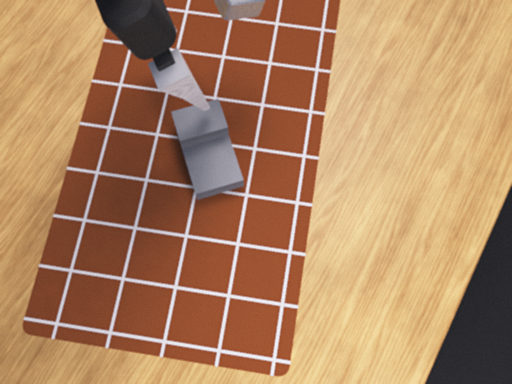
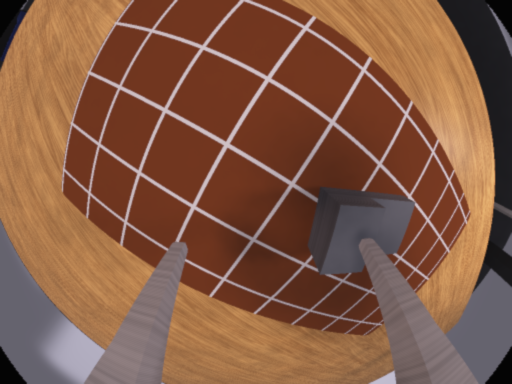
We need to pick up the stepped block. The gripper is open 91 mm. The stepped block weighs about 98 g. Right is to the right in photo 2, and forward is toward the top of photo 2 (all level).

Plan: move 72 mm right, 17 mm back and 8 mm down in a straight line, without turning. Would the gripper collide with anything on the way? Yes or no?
No
